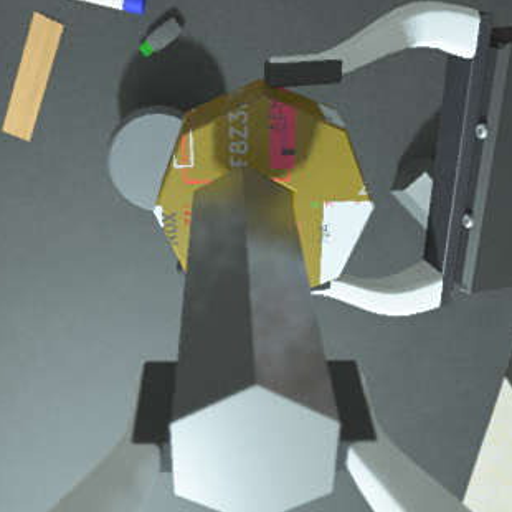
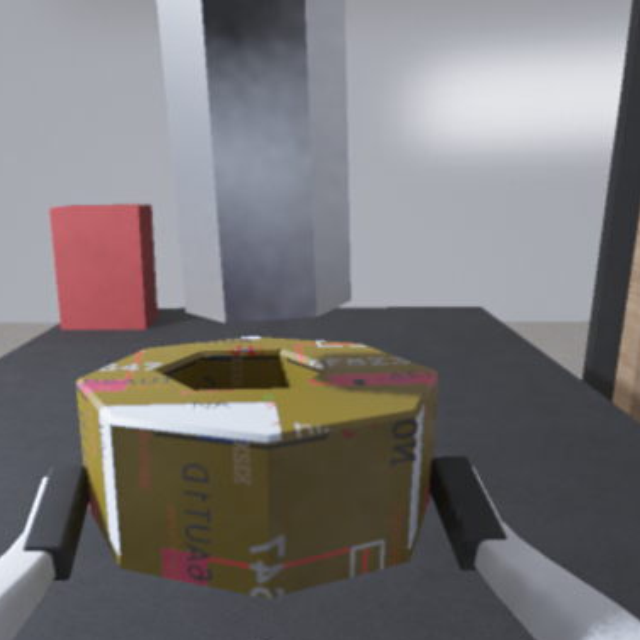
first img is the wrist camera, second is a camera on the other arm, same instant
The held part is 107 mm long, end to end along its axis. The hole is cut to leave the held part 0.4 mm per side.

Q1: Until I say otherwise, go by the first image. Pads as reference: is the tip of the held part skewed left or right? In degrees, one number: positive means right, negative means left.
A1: 0

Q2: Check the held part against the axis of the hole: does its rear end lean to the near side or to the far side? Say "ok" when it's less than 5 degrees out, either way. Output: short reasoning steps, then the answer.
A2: If it were straight, the held part would be seen about 21° from end-on
It's seen about 24° from end-on
Its rear end leans 24 - 21 = 3° to the far side, so its tip points to the near side
Final answer: ok

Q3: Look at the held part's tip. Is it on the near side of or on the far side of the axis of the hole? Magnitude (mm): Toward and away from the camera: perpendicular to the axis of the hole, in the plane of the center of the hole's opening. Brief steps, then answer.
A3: The first image: tip at [241, 216], hole at [248, 218]
The second image: tip at [268, 306], hole at [242, 367]
Let g be the gap along the axis, d the offset away from the first image's camera, and s the offset to the right in the first image
s ≈ -2.2 mm
In the first image it looks -0.8 mm out along the axis: 0.37 g + 0.93 d + 0.01 s = -0.8
In the second image it looks 12.6 mm out along the axis: 0.97 g - 0.02 d - 0.25 s = 12.6
Solving: g = 12.3 mm, d = -5.7 mm
Final answer: near side, 5.7 mm

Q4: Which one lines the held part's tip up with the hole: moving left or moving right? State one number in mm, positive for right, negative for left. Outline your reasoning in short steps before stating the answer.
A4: Tip at [241, 216], hole at [248, 218]
Gap along the axis ≈ 12.4 mm
Pushed straight in, it lands at [240, 202]
Its miss has a component of 6.6 px left
Scale that way ≈ 3.02 px/mm
Offset = 6.6 / 3.02 = 2.2 mm
Final answer: 2.2
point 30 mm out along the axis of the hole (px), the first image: [251, 256]
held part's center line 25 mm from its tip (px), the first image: [243, 253]
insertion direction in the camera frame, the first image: [-0.01, -0.49, 0.87]
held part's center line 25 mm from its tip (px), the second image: [261, 179]
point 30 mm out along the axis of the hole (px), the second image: [239, 219]
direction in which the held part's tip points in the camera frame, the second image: [0.07, 0.95, 0.31]
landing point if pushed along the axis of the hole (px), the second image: [268, 364]

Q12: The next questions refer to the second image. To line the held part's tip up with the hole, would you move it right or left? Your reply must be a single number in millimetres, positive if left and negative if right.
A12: 5.5

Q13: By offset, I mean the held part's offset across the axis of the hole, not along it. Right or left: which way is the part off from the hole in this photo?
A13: It's off to the right.

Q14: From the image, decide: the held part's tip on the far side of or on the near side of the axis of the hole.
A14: far side

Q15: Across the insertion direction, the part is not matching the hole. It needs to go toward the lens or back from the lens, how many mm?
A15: Toward the lens, 2.7 mm.
